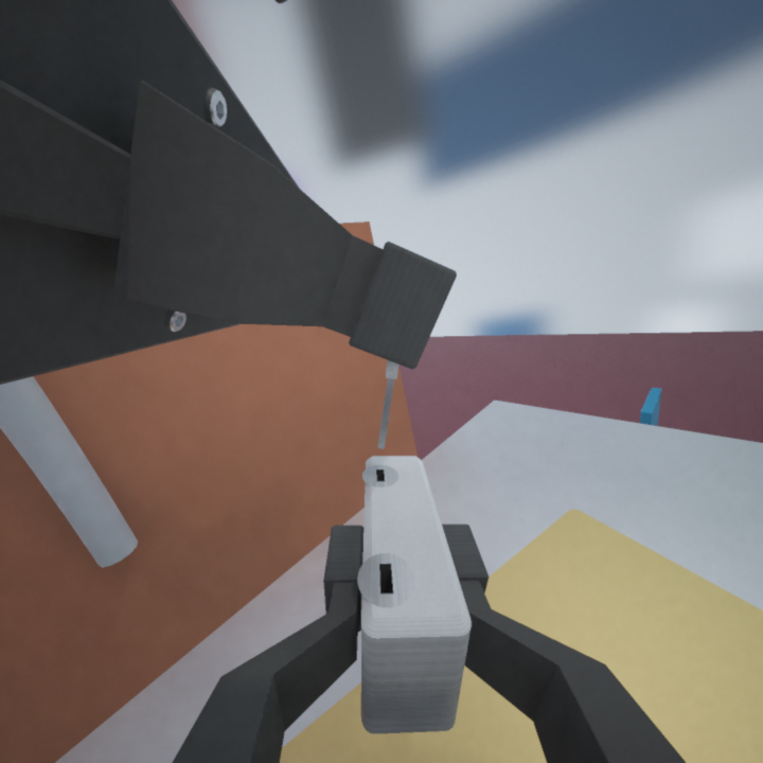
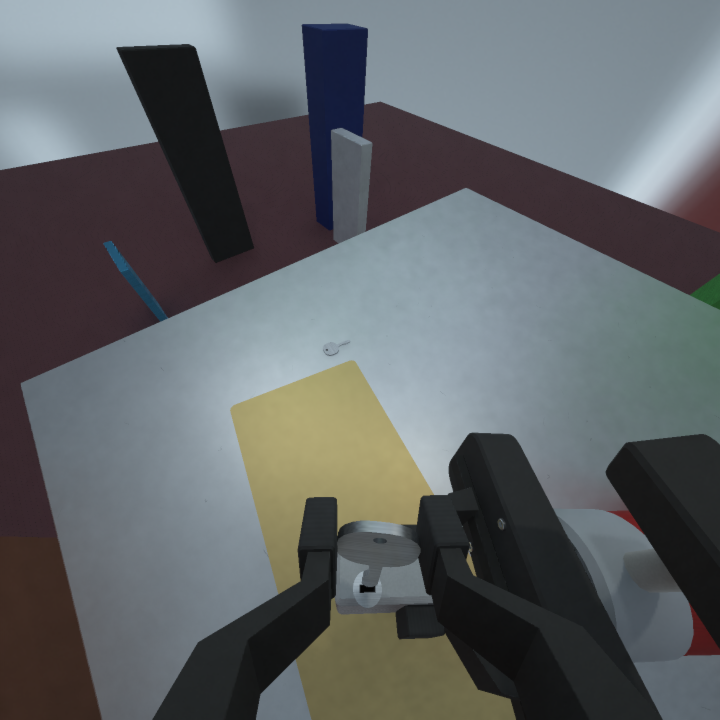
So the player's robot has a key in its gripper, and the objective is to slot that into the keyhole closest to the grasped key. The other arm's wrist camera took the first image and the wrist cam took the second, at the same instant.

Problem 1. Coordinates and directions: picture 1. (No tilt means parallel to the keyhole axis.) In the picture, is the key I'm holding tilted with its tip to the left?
Yes
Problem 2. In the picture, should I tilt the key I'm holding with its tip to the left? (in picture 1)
No
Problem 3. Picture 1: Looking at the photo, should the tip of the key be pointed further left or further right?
It should be pointed further right.
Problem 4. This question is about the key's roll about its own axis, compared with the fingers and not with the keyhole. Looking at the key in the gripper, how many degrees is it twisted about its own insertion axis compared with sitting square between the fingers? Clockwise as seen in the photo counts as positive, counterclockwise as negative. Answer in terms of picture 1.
7°
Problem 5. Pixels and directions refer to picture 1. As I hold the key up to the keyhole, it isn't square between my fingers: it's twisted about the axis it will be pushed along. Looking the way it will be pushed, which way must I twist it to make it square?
Counterclockwise
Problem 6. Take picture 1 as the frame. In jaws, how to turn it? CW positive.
-7°
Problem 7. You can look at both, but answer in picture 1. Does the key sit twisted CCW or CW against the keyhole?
It sits twisted 7° CW.
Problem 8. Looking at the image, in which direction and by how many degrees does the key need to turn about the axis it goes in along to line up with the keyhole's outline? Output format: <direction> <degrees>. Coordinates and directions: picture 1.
counterclockwise 7
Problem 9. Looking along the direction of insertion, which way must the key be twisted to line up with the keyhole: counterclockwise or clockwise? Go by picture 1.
counterclockwise
